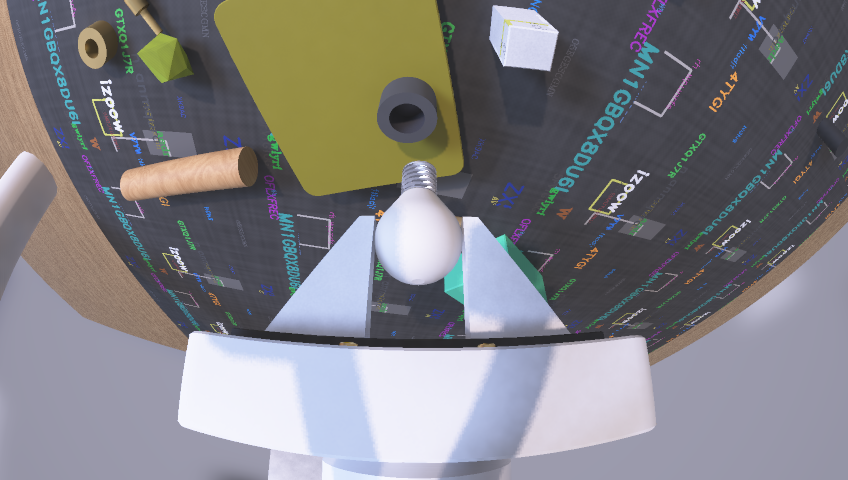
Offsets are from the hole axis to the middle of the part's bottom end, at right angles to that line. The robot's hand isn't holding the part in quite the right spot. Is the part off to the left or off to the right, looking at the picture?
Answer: It's off to the right.

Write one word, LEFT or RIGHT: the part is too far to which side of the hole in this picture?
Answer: RIGHT

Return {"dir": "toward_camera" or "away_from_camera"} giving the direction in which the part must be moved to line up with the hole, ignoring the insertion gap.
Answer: {"dir": "toward_camera"}

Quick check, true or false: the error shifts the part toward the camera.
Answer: False

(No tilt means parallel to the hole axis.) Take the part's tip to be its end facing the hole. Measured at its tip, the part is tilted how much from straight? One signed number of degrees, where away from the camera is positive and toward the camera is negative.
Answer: -8.7°
